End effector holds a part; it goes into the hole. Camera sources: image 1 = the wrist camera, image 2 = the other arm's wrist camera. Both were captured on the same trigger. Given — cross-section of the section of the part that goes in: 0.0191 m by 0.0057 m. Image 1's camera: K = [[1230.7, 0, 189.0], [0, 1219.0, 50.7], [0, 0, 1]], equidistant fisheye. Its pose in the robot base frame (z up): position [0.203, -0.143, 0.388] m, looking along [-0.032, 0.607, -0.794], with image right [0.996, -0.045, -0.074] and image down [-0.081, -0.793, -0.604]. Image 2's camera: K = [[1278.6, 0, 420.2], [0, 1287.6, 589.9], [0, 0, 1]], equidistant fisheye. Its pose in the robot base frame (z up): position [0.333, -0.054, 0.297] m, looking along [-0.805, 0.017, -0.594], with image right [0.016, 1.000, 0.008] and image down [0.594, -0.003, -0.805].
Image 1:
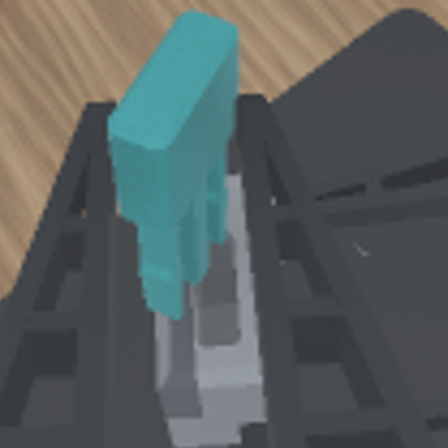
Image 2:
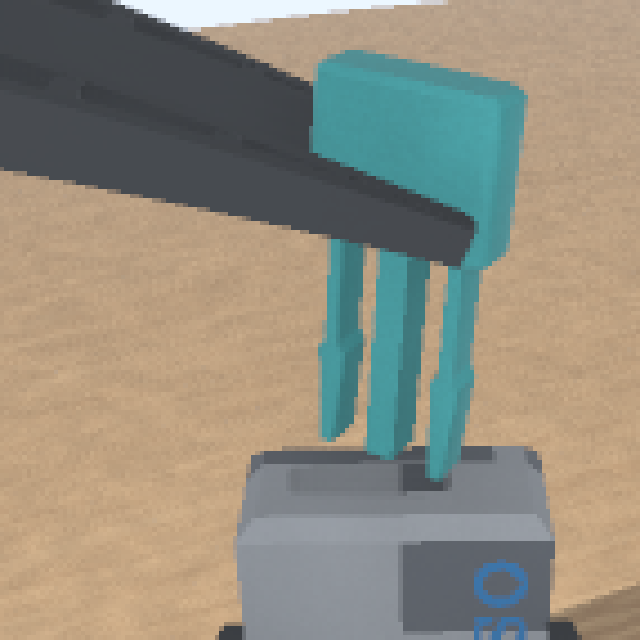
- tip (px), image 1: (187, 271)
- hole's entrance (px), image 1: (215, 288)
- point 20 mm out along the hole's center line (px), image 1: (207, 228)
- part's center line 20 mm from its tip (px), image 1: (182, 199)
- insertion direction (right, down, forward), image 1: [0.08, 0.59, 0.80]
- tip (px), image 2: (389, 448)
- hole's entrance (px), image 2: (369, 478)
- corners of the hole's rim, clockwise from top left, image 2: (290, 465), (449, 463), (451, 491), (286, 494)
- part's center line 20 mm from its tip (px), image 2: (400, 305)
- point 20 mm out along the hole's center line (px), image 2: (365, 330)
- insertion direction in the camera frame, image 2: [0.01, 0.81, 0.59]
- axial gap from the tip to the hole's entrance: 2 mm
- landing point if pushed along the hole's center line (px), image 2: (389, 460)
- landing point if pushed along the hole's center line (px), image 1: (188, 276)

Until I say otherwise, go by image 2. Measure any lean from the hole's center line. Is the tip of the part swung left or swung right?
It's swung left.

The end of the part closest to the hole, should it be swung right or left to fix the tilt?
It should be swung right.

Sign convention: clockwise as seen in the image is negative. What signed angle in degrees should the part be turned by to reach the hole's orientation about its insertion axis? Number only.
29

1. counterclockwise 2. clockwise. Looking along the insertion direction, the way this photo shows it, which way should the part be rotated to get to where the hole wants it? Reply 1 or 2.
1

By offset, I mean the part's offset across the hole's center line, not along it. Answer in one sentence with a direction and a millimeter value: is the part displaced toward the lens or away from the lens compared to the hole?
It is displaced 4 mm away from the lens.

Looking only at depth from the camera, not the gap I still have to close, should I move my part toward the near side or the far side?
Toward the near side.

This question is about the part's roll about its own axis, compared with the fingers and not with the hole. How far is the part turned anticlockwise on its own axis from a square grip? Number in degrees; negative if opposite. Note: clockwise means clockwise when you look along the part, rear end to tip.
-29

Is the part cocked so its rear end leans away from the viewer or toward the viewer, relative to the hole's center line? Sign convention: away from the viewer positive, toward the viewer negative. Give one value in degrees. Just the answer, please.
-3

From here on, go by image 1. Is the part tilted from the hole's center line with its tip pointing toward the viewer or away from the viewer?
toward

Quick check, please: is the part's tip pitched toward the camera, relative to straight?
Yes
